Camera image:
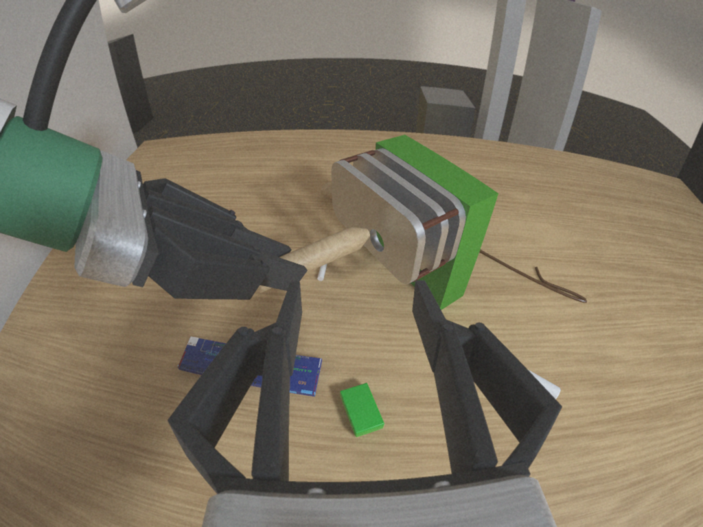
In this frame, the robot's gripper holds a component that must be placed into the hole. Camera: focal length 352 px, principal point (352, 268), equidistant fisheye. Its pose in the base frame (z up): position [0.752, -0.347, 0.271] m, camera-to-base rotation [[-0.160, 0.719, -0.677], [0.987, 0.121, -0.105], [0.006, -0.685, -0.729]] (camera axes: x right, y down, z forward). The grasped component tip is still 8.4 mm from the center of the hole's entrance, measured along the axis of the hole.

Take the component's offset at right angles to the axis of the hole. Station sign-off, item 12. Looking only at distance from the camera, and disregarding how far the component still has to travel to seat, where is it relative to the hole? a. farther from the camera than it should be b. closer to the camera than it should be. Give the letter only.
b
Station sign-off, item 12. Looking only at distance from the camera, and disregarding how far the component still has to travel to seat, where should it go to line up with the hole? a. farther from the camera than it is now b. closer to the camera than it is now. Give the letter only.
a
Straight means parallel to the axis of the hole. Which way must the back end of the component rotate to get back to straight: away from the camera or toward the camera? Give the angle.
Toward the camera, 9°
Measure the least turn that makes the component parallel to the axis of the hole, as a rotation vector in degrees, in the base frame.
[-5, -4, 7]
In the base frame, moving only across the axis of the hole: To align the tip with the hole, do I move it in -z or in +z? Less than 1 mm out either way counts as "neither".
-z
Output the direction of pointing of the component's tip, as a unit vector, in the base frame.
[-0.58, 0.81, 0.11]
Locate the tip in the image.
(368, 232)
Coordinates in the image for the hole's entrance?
(376, 240)
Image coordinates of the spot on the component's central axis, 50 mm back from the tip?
(308, 258)
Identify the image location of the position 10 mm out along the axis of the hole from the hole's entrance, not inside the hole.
(366, 245)
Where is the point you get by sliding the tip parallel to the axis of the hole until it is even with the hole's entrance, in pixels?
(376, 228)
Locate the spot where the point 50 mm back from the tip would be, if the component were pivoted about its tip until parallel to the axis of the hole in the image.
(310, 257)
